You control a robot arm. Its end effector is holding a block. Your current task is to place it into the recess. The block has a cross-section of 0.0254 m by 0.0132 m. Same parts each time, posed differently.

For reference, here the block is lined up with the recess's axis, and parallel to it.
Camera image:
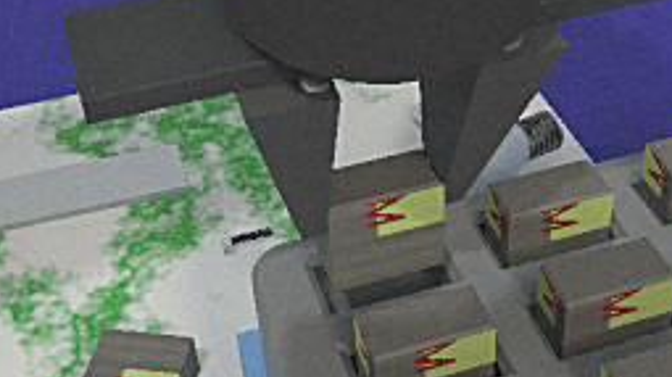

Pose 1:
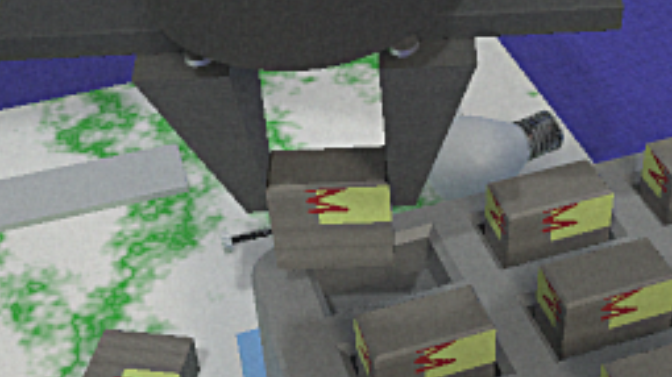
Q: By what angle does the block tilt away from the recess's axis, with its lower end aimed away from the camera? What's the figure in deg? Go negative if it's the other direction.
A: 0
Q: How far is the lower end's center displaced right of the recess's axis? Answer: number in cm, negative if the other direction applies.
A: -0.96
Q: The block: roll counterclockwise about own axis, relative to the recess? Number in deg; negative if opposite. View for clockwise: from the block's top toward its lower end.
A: -18
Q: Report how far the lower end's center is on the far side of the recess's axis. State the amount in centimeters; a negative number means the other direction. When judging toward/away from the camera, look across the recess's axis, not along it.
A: 0.14
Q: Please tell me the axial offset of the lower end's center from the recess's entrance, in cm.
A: 0.54 cm
